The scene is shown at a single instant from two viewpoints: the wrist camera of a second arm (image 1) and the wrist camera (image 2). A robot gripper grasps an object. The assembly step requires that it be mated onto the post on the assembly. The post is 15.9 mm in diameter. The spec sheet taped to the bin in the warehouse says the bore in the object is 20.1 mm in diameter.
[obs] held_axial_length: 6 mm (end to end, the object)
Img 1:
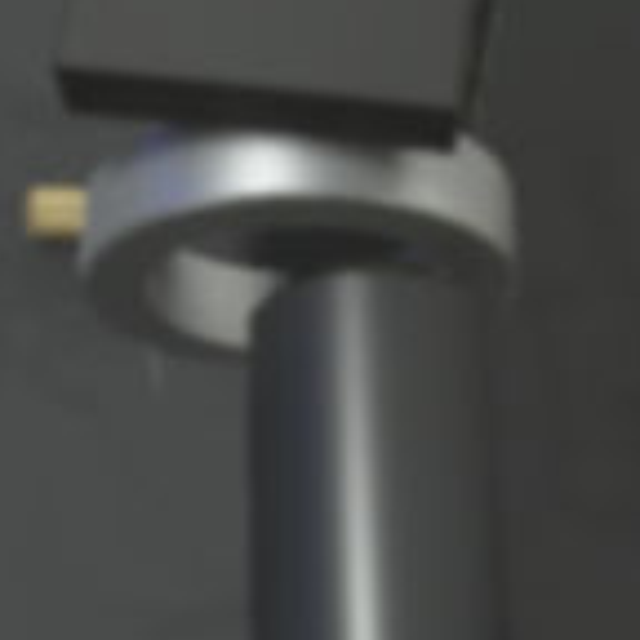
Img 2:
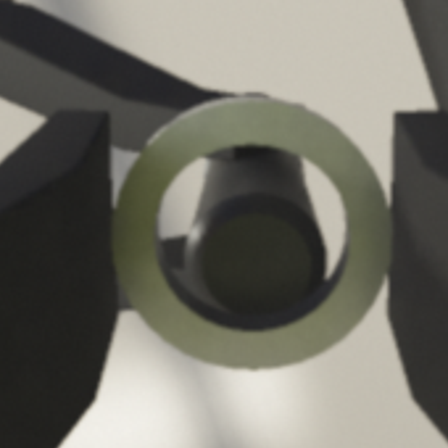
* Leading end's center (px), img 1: [299, 292]
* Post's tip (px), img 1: [366, 295]
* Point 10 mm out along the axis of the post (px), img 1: [362, 161]
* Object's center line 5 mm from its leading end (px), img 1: [298, 224]
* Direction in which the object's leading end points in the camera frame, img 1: [0.05, 0.93, -0.37]
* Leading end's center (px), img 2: [252, 227]
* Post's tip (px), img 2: [256, 266]
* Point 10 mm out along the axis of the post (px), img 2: [257, 291]
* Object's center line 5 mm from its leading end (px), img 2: [252, 237]
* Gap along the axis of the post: 0 mm
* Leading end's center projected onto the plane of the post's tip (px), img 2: [252, 227]
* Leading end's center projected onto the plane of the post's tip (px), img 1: [299, 294]

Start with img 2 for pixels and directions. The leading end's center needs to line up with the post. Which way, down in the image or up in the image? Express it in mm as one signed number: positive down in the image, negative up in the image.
4

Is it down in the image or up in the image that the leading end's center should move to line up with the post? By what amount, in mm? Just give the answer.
4 mm down

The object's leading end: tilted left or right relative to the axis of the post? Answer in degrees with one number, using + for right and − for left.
0.0
